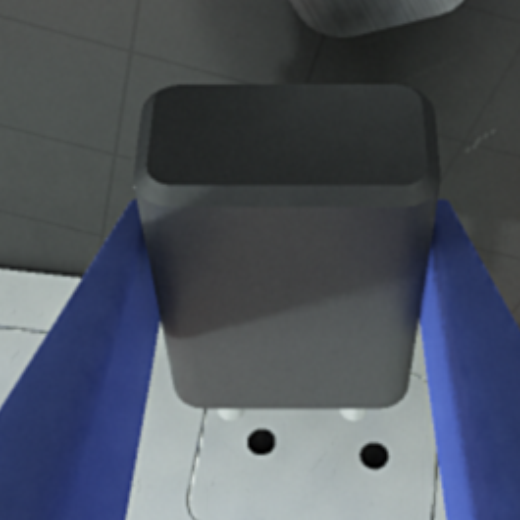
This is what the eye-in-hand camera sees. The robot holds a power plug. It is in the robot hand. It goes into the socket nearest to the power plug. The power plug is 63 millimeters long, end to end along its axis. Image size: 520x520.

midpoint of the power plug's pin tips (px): (292, 409)
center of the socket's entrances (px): (317, 448)
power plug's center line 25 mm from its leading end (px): (291, 321)
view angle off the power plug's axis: 28.5°
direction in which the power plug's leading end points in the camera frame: [0.00, 0.59, 0.81]
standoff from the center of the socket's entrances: 15 mm
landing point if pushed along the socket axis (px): (294, 448)
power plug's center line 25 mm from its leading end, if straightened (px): (289, 330)
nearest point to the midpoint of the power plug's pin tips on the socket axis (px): (317, 409)
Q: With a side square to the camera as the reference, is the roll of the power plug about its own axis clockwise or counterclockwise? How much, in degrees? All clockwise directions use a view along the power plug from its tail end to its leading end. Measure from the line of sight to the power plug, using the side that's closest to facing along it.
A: 1.4° clockwise
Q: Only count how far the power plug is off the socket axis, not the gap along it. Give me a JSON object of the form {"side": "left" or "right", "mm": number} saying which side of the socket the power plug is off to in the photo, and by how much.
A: {"side": "left", "mm": 4}
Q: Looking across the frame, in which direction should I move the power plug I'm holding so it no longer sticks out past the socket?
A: To the right.
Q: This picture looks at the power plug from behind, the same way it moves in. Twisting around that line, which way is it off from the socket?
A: Counterclockwise.
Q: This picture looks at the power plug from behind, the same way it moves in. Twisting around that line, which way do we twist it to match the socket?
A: Clockwise.
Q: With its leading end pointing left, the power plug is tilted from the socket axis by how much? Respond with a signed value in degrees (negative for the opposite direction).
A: +0.7
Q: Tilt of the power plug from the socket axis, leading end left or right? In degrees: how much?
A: 0.7° left
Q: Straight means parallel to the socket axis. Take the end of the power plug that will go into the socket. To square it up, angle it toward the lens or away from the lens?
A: Away from the lens
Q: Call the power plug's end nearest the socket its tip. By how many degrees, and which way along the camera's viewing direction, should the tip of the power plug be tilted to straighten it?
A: 3.0° away from the camera
